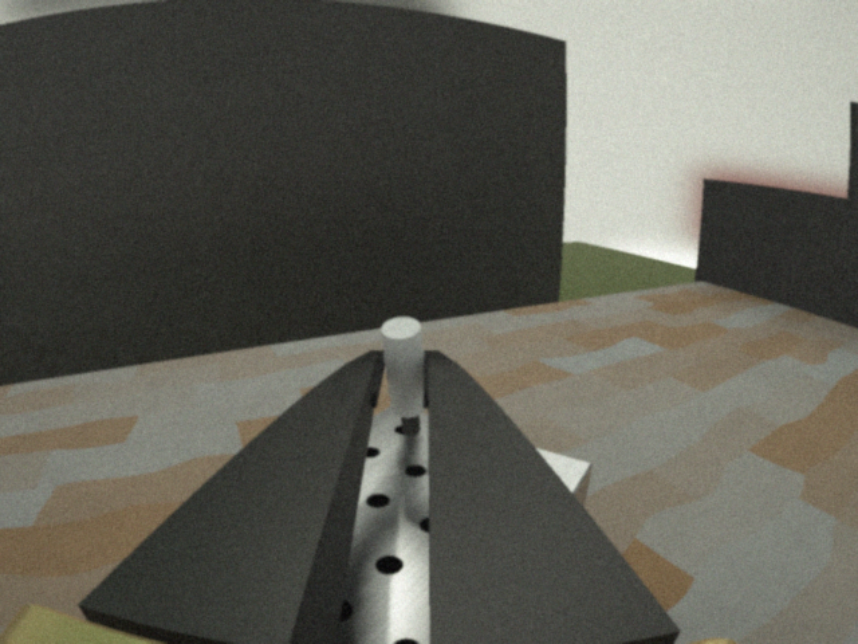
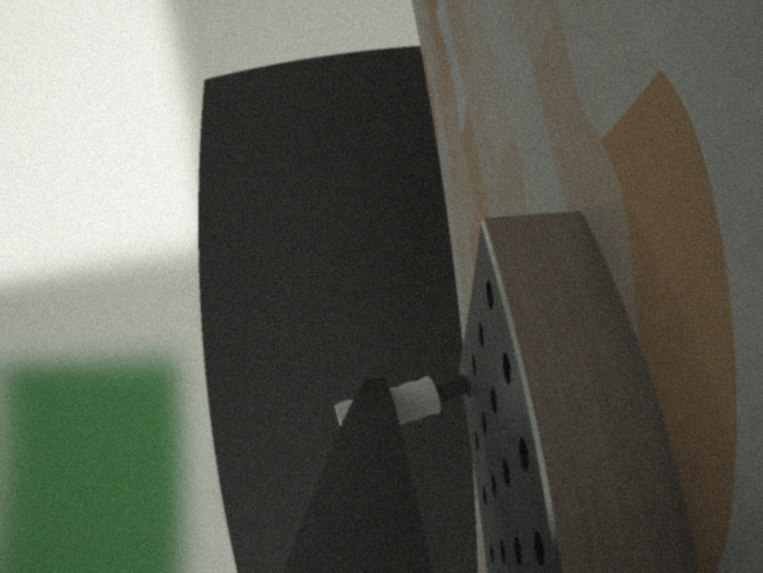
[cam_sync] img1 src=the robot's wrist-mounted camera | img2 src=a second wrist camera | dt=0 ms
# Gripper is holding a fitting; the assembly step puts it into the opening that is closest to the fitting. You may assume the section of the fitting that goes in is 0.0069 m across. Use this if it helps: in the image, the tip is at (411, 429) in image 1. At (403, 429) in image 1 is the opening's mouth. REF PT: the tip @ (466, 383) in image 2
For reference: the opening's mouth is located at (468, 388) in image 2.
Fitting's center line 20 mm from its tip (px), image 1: (407, 389)
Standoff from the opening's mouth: 1.1 mm
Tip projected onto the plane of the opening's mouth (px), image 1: (411, 432)
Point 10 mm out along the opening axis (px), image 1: (402, 406)
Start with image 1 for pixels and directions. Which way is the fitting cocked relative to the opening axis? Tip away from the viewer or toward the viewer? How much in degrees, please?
Away, 16°
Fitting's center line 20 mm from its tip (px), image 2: (413, 401)
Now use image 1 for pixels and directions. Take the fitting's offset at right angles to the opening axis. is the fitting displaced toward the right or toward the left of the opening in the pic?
toward the right
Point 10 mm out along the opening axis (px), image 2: (440, 391)
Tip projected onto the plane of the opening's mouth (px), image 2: (469, 383)
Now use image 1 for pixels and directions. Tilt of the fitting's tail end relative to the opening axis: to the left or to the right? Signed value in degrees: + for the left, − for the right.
4
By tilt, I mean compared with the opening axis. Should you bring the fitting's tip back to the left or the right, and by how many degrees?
The left, 4°
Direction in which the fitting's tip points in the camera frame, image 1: [0.05, 0.83, 0.55]
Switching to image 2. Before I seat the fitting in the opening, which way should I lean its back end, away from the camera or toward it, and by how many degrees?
Away from the camera, by 11 degrees.
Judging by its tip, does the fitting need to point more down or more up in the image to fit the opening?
down
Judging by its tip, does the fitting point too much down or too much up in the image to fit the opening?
up
